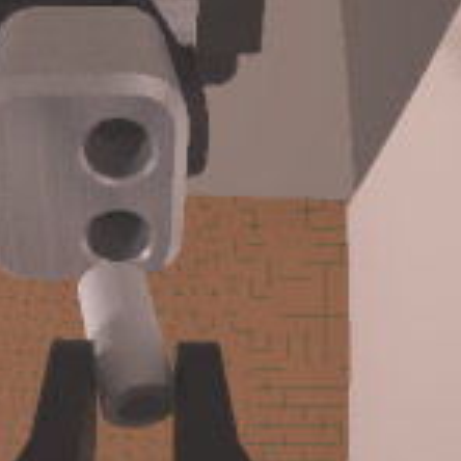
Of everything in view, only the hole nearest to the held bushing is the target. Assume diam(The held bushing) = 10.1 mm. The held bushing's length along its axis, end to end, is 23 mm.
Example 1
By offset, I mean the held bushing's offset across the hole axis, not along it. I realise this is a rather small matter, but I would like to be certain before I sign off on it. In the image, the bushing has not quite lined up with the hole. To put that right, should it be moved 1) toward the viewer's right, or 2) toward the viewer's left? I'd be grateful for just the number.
1

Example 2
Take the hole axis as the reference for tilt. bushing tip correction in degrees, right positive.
6.5

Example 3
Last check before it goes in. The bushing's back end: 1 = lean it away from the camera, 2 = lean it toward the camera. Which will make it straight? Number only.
2
